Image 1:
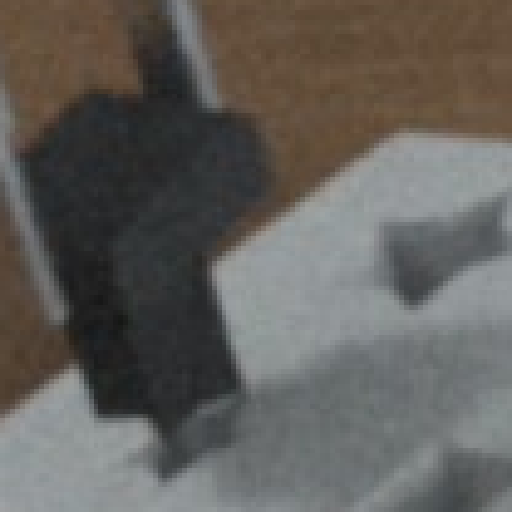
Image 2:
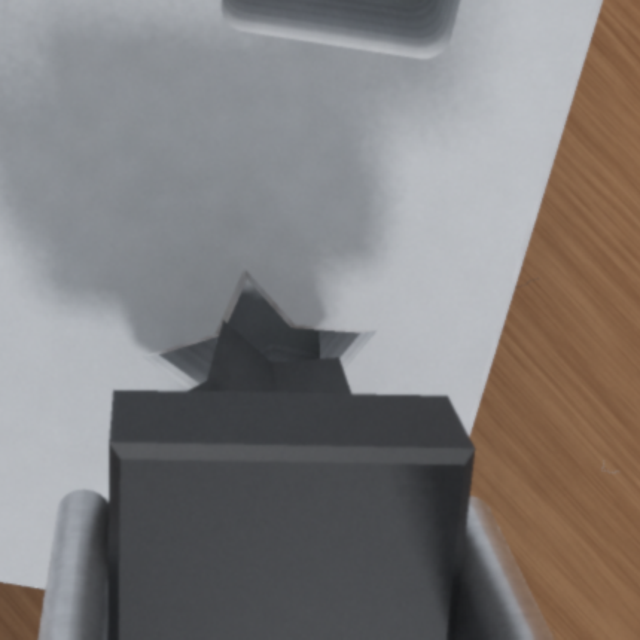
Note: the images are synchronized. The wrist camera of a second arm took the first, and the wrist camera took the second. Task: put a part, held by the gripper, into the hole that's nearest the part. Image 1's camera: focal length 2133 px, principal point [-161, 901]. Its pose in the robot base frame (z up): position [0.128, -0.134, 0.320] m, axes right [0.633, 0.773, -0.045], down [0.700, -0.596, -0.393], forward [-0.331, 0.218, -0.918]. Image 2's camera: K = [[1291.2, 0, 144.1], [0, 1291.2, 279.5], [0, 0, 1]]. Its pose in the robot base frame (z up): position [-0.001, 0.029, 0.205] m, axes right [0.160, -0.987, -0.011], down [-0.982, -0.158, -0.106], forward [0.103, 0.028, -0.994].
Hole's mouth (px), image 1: [184, 434]
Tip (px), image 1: [172, 391]
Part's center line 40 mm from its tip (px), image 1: [98, 161]
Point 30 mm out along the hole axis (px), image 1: [119, 256]
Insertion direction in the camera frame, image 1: [0.40, 0.72, 0.56]
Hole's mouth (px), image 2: [263, 376]
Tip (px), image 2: [251, 412]
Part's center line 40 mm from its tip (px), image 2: [283, 609]
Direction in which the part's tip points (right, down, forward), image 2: [0.01, -0.33, 0.94]
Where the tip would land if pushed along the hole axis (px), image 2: [253, 379]
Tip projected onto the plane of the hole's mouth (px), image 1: [186, 430]
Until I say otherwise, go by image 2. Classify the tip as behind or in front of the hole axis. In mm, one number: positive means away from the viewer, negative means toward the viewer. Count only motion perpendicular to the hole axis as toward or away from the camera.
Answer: 0.6
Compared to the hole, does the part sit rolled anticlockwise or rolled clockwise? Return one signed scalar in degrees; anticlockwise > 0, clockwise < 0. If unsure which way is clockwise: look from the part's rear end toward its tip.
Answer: 7
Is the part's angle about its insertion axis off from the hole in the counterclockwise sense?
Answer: Yes.
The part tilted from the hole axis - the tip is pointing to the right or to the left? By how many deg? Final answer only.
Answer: Left, 5°
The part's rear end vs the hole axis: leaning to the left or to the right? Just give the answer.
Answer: Right
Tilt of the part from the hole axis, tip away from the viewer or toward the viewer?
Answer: Away
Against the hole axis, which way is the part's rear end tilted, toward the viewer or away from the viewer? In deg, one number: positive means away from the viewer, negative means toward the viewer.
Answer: -9
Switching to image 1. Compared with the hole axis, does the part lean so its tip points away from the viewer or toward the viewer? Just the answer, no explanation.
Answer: Away
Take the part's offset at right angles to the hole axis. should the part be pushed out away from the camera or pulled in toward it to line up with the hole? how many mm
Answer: pulled in toward the camera, 1.2 mm
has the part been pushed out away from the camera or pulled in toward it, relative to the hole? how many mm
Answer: pushed out away from the camera, 1.2 mm
